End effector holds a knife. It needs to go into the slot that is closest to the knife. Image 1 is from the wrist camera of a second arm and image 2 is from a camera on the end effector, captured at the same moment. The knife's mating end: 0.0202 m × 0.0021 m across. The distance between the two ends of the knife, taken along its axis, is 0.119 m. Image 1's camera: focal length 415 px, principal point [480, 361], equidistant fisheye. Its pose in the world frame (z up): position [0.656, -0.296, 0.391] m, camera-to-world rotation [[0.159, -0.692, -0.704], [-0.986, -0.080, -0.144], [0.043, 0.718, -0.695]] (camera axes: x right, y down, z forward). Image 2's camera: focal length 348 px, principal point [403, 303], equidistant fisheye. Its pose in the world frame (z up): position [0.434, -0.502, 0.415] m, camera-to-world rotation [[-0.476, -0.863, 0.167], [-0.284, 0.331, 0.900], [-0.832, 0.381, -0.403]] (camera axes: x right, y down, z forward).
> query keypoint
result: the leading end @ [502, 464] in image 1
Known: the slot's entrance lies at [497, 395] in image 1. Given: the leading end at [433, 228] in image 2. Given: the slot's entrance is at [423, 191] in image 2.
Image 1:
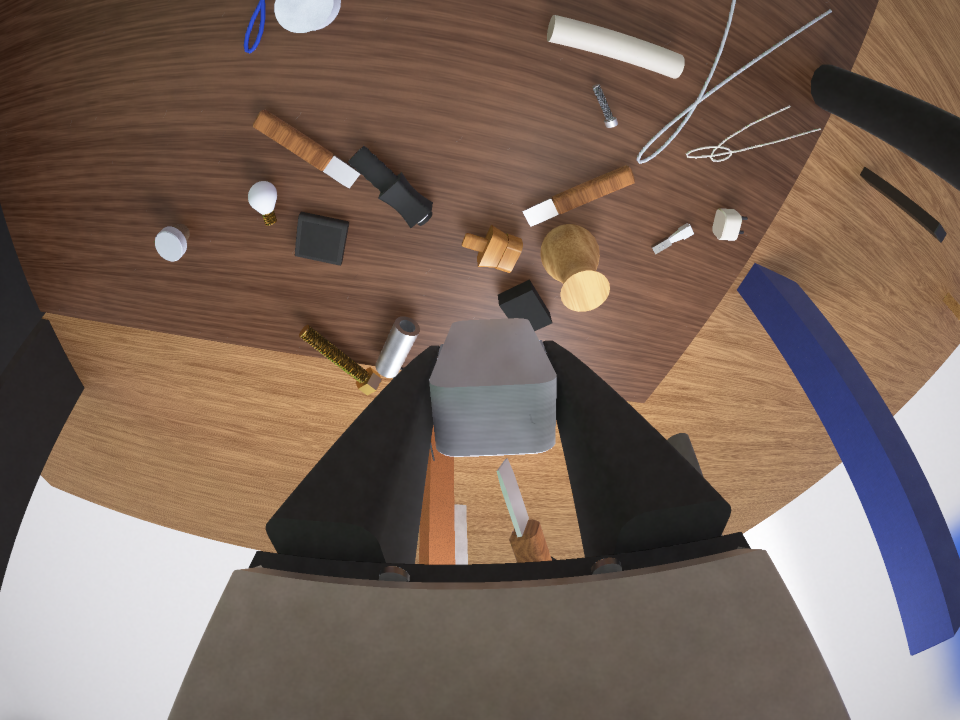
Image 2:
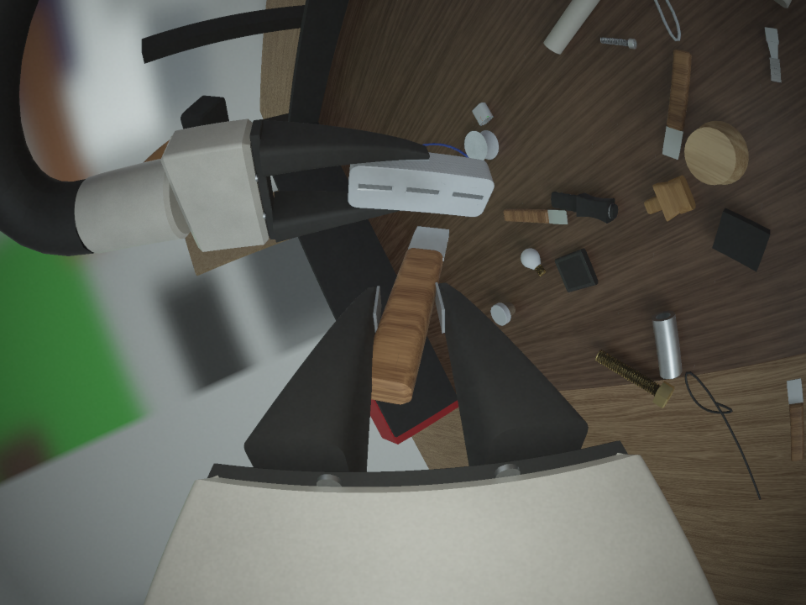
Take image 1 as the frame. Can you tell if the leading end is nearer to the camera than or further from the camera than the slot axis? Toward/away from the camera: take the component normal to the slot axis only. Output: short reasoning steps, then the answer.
Image 1: leading end at [502, 464], slot at [497, 395]
Image 2: leading end at [433, 228], slot at [423, 191]
Let g be the gap along the axis, d the offset away from image 1's camera, and s the offset to the right in image 1
s ≈ 1.2 mm
In image 1 it looks 30.8 mm out along the axis: 0.93 g - 0.36 d = 30.8
In image 2 it looks 3.5 mm across the axis (right is positive): 0.96 d + 0.27 s = 3.5
Solving: g = 34.4 mm, d = 3.3 mm
Answer: further
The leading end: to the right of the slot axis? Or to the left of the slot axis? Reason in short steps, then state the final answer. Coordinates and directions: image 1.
Leading end at [502, 464], slot at [497, 395]
Gap along the axis ≈ 34.3 mm
Pushed straight in, it lands at [499, 392]
Its miss has a component of 2.9 px to the right
Scale that way ≈ 2.44 px/mm
Offset = 2.9 / 2.44 = 1.2 mm
Answer: right
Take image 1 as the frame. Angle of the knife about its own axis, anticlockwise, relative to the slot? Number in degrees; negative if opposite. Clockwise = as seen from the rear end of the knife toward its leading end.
11
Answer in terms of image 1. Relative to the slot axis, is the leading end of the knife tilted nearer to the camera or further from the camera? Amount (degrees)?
further, 18°
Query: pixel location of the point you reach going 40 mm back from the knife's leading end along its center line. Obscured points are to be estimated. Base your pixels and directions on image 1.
[528, 541]
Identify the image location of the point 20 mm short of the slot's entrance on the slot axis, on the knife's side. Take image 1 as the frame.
[498, 439]
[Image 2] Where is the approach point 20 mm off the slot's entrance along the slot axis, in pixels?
[425, 212]
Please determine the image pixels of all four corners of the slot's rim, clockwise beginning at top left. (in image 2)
[407, 188], [439, 191], [438, 195], [406, 192]
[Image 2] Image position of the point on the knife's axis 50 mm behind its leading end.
[418, 277]
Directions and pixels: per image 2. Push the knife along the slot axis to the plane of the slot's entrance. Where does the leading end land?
[428, 190]
